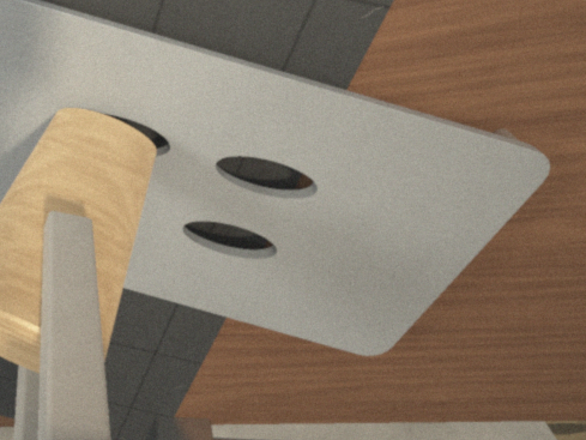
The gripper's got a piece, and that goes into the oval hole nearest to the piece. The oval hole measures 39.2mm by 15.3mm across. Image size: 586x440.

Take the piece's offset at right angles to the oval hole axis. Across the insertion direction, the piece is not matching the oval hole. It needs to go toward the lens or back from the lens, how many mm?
Back from the lens, 3.1 mm.
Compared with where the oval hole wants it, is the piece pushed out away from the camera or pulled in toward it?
Pulled in
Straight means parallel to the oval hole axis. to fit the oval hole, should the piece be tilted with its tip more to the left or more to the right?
left
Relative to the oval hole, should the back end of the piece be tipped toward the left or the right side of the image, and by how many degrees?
Toward the right side, 11 degrees
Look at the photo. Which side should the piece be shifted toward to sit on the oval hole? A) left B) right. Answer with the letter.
B
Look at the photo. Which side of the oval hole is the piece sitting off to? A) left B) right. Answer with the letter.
A
